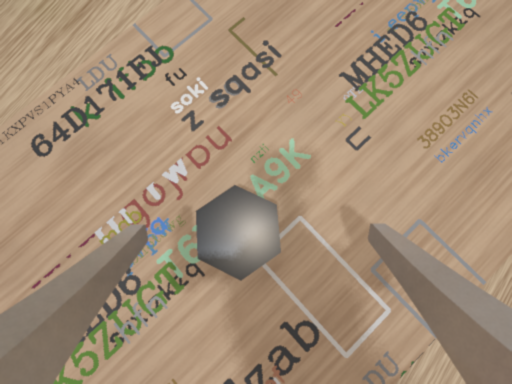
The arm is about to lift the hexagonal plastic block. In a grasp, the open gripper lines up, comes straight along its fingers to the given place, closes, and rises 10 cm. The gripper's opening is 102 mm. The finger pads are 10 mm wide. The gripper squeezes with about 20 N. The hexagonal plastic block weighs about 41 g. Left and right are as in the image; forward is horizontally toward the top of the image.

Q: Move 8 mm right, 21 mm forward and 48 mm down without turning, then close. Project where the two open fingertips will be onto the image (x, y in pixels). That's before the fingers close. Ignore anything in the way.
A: (192, 200) and (346, 199)

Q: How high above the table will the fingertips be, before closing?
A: 14 mm

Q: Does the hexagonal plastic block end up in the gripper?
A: No.

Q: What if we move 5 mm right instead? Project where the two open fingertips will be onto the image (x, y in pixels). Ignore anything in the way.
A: (158, 231) and (380, 231)

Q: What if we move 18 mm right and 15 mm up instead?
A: (175, 231) and (430, 230)
